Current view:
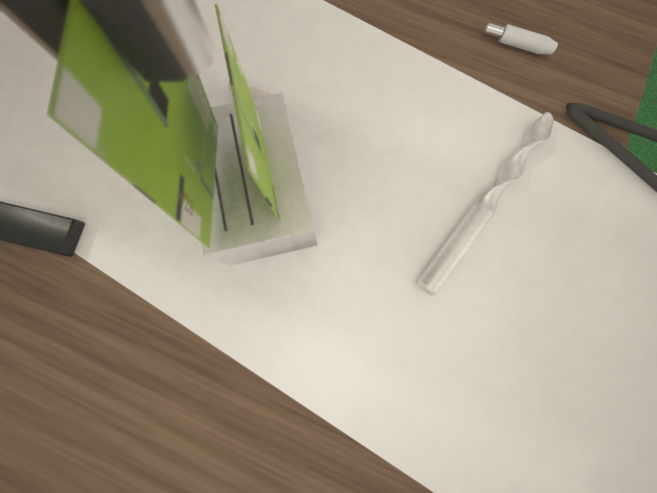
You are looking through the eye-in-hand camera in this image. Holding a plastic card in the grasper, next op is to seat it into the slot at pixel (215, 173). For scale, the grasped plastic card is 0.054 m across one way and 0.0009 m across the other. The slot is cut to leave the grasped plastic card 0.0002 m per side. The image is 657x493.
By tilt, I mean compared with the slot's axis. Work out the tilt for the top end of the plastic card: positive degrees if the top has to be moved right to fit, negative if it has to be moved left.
-7°
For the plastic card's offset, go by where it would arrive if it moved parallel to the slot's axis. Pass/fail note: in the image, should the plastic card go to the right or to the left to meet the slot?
To the left
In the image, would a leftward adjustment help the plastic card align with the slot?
Yes
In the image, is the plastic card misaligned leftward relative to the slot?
No
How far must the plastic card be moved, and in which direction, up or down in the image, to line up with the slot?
8.0 mm up
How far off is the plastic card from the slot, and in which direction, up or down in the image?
8.0 mm down
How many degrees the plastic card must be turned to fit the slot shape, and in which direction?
13° counterclockwise
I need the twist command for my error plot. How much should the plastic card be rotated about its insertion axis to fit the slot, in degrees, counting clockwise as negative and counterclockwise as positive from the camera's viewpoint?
13°
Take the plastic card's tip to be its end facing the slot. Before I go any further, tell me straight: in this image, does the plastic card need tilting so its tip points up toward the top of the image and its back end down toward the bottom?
Yes
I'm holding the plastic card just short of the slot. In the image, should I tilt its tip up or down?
Up
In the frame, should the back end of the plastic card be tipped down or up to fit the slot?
down
